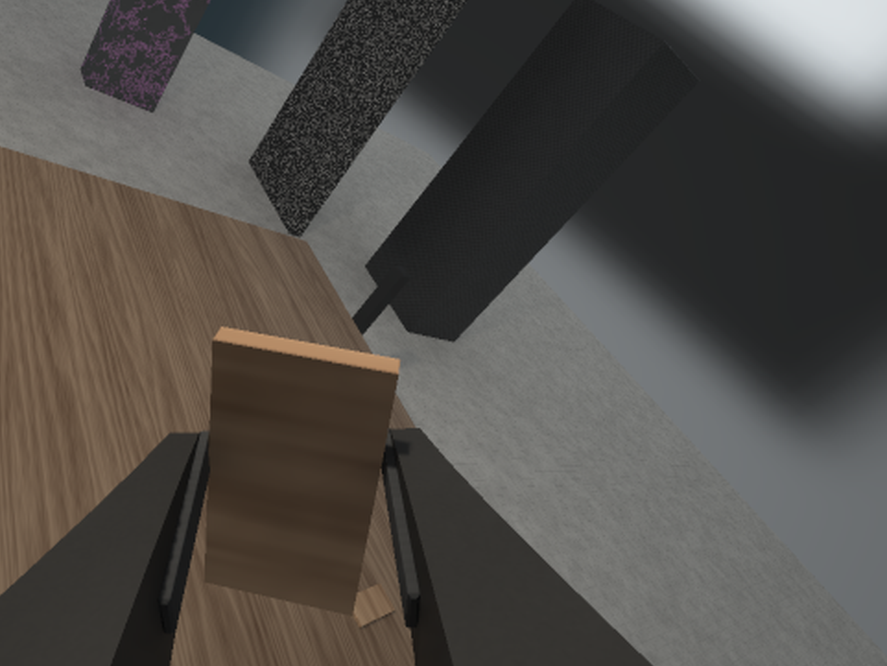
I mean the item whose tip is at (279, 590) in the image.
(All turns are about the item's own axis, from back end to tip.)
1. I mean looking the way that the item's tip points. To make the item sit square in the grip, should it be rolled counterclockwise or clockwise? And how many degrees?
Counterclockwise, 11.0 degrees
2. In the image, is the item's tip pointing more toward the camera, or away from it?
Away
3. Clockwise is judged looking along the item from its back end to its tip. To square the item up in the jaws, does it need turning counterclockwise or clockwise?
Counterclockwise
